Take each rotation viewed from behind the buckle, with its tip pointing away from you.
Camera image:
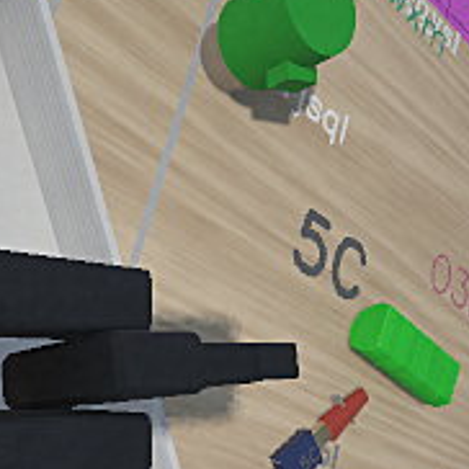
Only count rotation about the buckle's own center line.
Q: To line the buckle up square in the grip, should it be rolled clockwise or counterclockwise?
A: Clockwise

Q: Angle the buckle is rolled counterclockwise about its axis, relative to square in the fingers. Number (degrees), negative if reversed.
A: 6
